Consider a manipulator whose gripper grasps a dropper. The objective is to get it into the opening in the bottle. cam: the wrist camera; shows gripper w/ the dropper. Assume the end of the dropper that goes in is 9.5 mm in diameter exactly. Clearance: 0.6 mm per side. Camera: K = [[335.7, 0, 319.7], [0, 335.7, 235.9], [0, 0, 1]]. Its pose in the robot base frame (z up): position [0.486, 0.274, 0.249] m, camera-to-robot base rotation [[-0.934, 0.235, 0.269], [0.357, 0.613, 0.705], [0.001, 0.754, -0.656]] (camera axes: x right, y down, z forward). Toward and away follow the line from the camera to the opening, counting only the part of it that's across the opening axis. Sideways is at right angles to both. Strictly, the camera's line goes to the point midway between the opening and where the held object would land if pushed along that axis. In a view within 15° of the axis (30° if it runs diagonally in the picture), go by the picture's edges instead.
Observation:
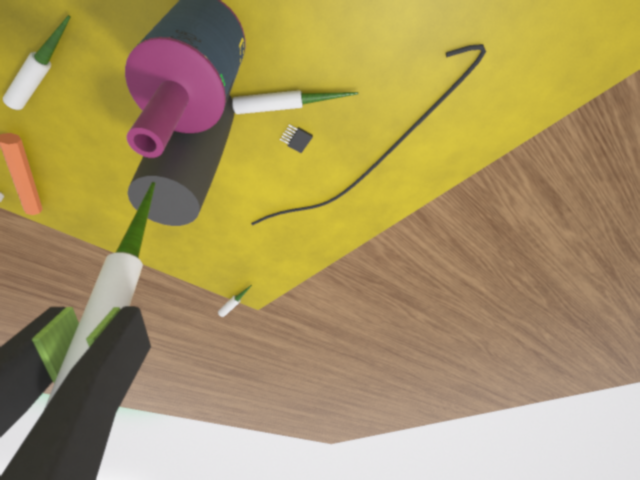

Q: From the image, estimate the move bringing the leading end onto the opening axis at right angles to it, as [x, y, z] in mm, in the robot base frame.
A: [-6.1, -16.8, 0.0]
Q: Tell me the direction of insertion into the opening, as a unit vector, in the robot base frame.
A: [0.00, 0.00, -1.00]
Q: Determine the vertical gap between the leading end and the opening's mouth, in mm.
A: 8.9 mm
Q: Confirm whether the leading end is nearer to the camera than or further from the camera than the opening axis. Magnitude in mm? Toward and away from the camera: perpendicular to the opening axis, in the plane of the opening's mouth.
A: Further, 13.6 mm
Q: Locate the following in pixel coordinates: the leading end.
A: (153, 183)
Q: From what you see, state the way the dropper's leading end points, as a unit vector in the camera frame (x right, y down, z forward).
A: [-0.07, -0.77, 0.63]
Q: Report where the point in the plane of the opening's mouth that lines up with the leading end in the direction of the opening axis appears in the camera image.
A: (158, 172)
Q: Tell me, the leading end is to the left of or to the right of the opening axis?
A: Right
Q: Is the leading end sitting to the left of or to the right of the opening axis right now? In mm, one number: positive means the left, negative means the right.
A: -11.7
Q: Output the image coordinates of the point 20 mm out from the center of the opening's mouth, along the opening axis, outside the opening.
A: (130, 168)
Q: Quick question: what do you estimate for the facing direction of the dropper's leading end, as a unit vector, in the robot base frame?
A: [0.05, -0.05, -1.00]
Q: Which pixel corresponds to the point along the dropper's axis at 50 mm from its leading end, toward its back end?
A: (124, 262)
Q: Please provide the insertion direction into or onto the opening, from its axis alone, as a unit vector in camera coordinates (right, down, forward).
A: [0.00, -0.75, 0.66]
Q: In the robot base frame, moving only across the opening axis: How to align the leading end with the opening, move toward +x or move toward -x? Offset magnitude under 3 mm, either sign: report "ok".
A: -x
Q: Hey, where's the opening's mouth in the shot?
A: (145, 143)
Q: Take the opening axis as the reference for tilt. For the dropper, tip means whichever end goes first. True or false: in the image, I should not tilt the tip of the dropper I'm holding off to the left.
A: True
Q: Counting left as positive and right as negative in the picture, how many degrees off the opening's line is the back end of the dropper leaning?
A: -4°
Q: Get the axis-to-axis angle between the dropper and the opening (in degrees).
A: 4 deg
